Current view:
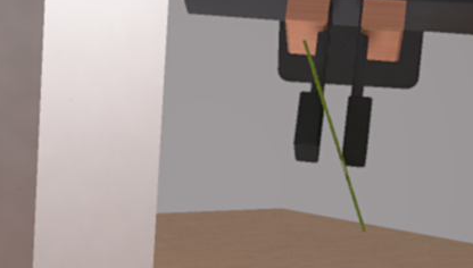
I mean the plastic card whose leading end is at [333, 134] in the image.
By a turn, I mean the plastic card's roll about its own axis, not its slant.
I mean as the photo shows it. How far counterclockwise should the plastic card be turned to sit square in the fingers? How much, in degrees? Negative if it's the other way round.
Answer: -23.2

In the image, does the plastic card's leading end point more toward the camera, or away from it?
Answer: Toward

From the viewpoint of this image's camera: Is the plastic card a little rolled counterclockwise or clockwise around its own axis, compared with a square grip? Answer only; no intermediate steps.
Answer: Counterclockwise

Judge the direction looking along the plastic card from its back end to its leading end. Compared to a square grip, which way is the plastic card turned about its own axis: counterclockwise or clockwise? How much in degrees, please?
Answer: 23.2° clockwise

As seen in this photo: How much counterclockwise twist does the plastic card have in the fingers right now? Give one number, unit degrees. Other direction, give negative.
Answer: 23.2
